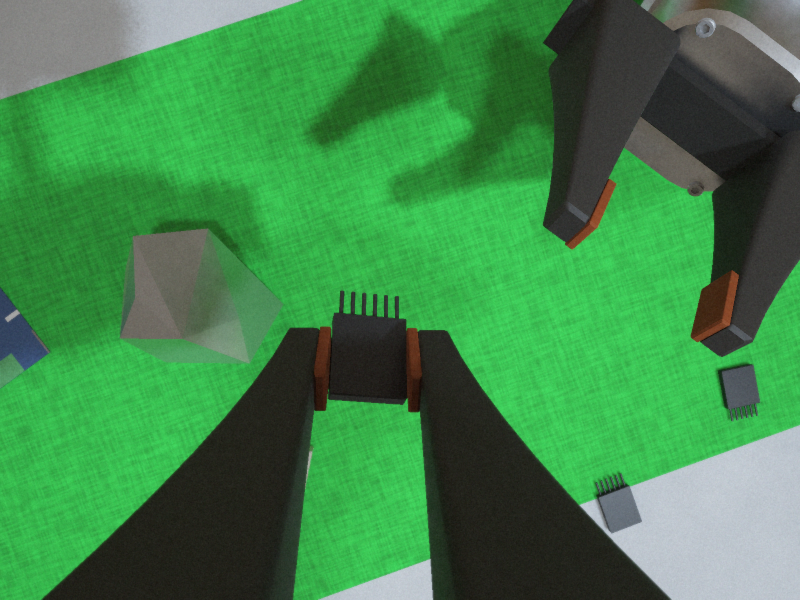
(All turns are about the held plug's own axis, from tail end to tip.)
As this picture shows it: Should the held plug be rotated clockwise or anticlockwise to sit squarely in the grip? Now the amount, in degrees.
Anticlockwise, 9°
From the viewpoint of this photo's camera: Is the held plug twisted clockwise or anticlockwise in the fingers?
Clockwise
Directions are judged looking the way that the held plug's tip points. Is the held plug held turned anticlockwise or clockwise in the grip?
Clockwise
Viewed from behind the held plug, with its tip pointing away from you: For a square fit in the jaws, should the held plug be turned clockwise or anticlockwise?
Anticlockwise
